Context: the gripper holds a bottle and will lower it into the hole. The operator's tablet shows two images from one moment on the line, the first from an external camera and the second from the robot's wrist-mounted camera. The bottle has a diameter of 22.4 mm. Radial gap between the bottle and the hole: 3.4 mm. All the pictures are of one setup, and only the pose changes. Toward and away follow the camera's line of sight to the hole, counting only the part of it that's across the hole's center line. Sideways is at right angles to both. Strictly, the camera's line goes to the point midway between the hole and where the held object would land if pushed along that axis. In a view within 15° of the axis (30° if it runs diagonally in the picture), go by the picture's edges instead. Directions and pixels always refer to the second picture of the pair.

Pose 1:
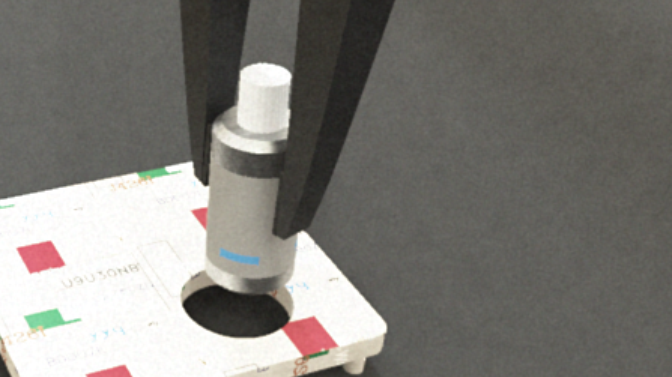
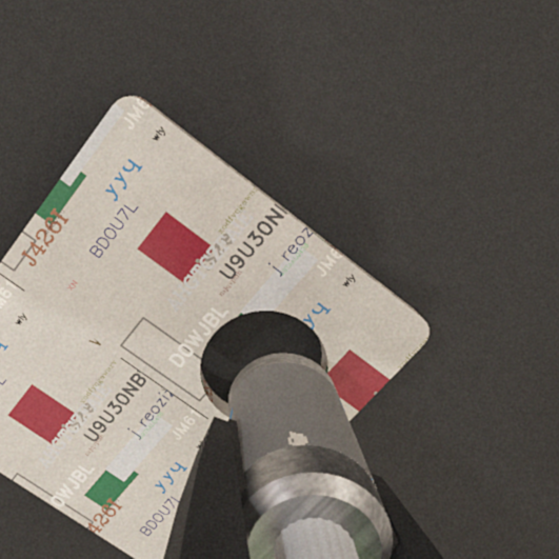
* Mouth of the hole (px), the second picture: x=263, y=370

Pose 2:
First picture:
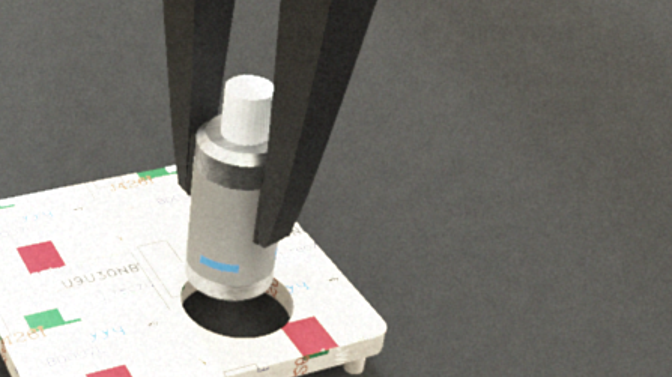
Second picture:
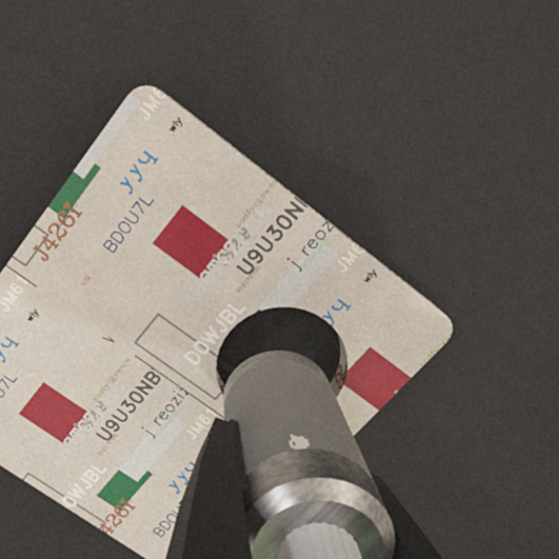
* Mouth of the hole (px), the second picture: x=281, y=367

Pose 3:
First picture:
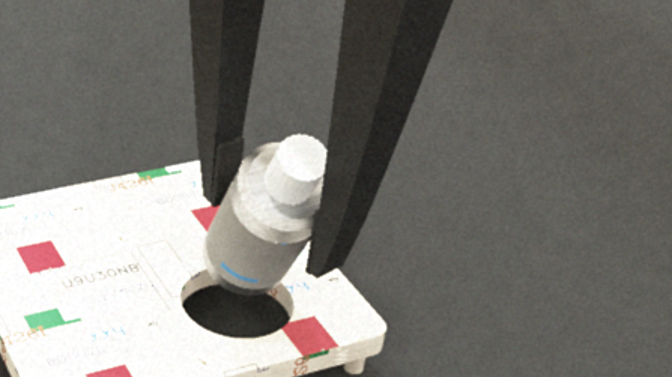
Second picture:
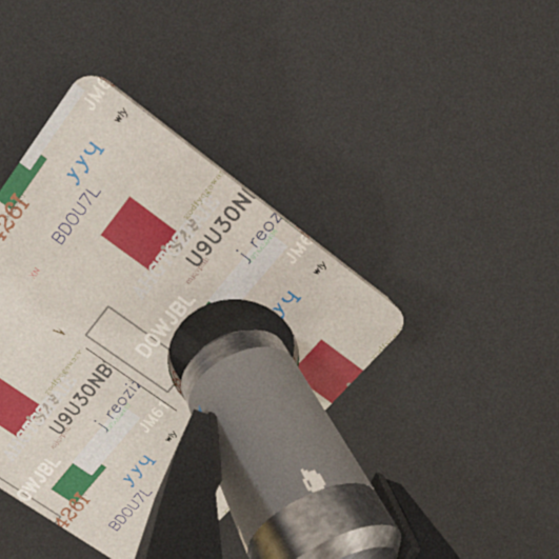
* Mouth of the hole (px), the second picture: x=233, y=360

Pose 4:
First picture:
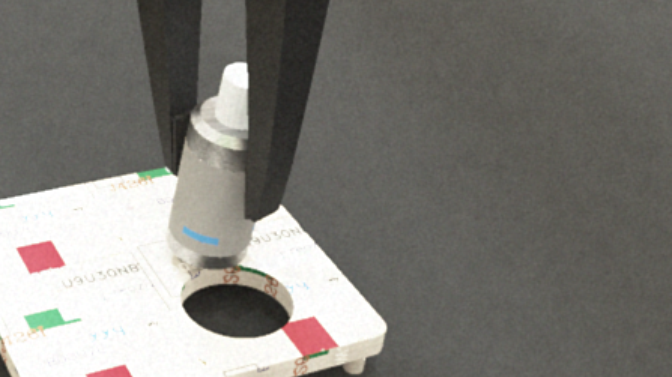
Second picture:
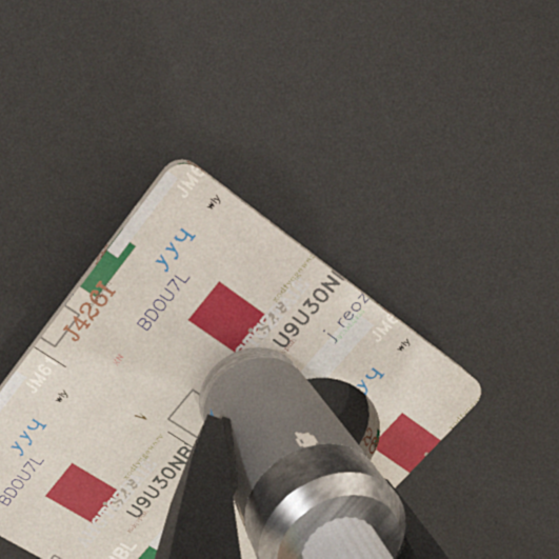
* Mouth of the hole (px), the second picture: x=315, y=436
